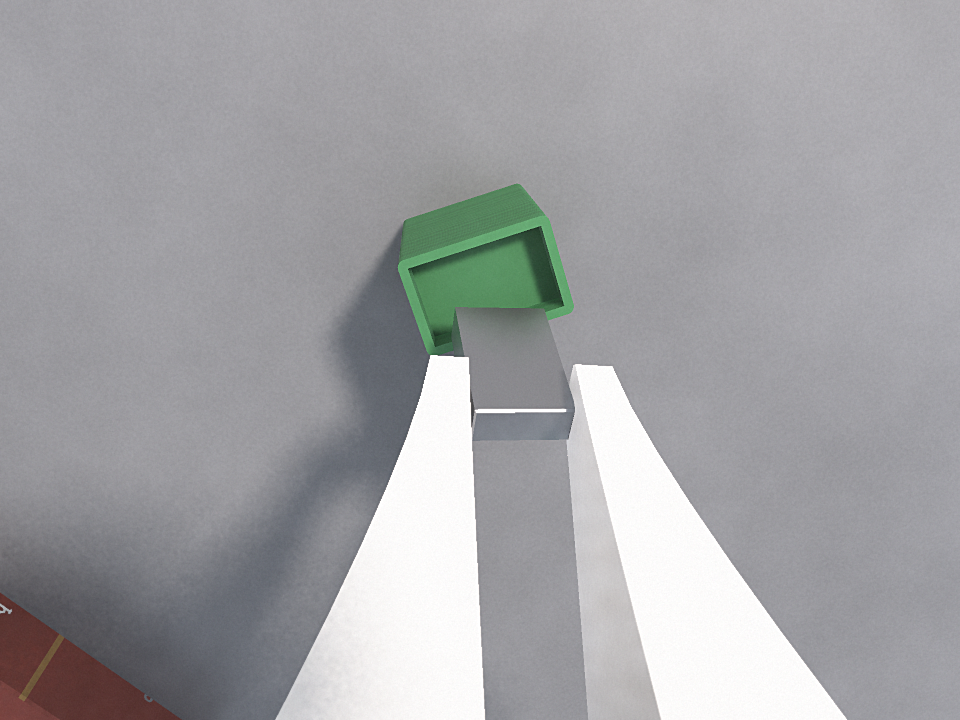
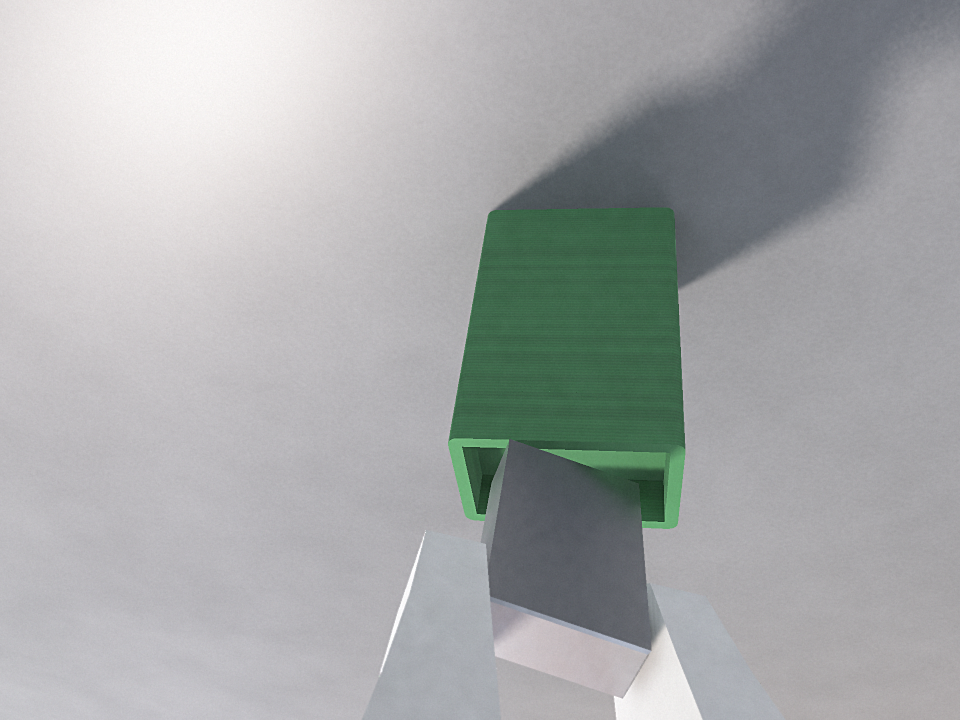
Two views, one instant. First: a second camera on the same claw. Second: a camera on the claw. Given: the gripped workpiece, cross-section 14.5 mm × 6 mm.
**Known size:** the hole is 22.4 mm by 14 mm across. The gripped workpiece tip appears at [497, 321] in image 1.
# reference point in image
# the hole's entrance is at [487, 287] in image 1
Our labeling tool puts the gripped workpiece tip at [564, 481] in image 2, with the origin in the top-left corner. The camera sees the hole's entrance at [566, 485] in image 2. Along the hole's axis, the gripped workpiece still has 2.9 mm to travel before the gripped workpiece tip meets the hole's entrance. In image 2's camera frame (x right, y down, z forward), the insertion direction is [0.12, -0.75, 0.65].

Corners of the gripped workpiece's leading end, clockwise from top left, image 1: [454, 306], [543, 307], [537, 336], [451, 335]
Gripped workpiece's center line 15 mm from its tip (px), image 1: [512, 383]
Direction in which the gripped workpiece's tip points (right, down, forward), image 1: [-0.14, -0.64, 0.75]
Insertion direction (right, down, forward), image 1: [-0.06, -0.32, 0.94]
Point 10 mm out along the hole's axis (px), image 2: [561, 565]
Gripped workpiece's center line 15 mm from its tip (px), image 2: [559, 575]
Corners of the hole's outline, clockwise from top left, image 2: [461, 446], [670, 452], [664, 522], [476, 514]
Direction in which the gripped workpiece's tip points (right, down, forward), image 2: [0.12, -0.45, 0.88]
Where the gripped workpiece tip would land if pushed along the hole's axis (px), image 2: [565, 459]
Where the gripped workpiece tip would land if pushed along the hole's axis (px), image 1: [495, 316]

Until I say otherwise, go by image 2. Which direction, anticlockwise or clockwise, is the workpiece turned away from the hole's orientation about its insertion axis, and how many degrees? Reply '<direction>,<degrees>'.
clockwise,22

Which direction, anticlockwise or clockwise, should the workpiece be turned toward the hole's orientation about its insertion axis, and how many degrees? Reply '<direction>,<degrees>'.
anticlockwise,22

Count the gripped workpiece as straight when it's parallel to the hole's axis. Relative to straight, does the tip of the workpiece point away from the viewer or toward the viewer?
away

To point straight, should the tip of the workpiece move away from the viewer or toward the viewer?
toward

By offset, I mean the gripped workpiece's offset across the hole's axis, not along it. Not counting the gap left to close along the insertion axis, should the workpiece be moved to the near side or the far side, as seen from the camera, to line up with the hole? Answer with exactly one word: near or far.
far

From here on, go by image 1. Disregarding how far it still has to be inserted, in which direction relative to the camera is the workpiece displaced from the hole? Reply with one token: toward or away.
away
